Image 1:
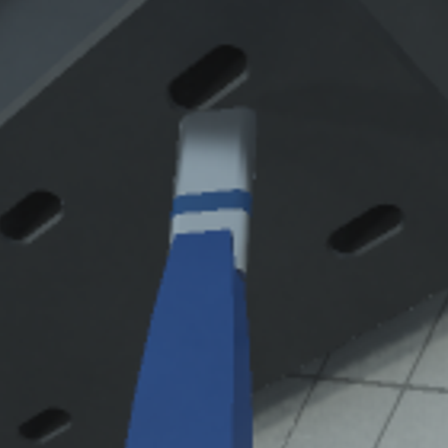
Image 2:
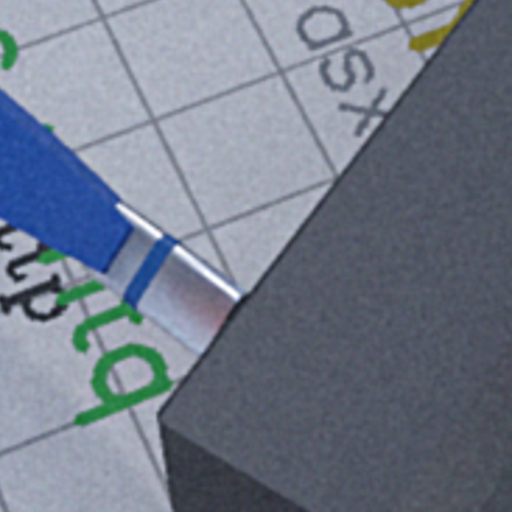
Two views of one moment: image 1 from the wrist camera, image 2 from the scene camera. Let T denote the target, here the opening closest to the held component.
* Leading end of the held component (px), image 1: (219, 118)
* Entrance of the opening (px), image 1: (207, 80)
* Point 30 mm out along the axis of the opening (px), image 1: (187, 351)
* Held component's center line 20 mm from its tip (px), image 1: (201, 328)
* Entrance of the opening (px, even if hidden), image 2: (260, 336)
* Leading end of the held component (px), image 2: (227, 327)
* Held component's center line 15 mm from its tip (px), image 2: (106, 237)
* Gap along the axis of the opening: 3 mm
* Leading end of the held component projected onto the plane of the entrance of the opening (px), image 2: (260, 346)
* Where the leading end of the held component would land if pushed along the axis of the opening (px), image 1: (220, 92)
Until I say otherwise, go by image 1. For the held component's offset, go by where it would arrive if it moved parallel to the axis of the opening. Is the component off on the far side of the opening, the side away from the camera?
Yes
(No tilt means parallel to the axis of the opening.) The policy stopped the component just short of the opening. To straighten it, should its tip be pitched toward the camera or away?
Its tip should be pitched away from the camera.
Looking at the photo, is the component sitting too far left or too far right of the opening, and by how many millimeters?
Too far right, 1 mm
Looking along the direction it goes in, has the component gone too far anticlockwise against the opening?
No
